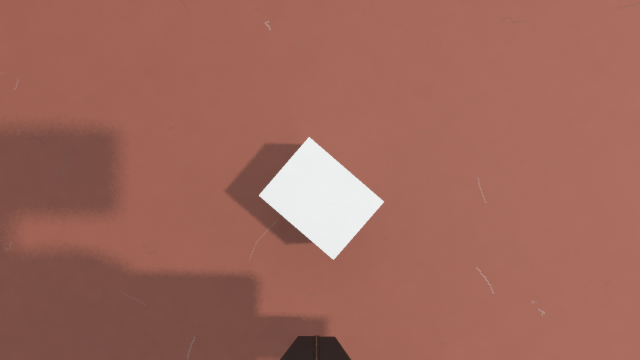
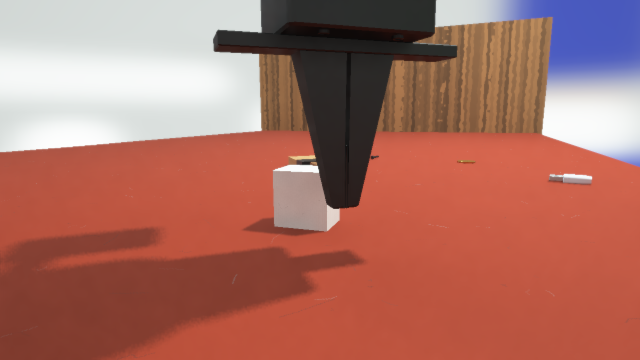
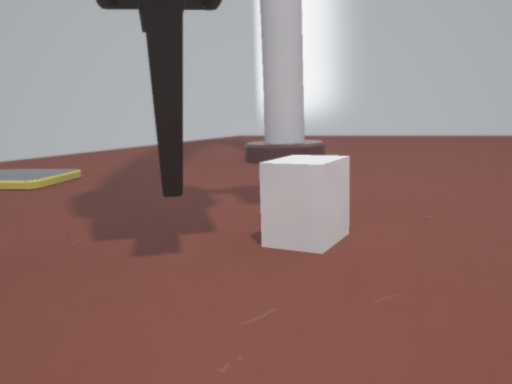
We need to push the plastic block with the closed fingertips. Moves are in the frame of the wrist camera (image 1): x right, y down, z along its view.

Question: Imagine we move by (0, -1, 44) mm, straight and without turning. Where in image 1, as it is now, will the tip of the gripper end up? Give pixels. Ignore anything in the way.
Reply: (317, 306)

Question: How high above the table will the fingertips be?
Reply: -20 mm

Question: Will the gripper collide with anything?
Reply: Yes

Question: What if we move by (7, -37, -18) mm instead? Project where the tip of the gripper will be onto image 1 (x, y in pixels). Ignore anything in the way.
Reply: (337, 257)

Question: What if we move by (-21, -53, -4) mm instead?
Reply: (259, 206)
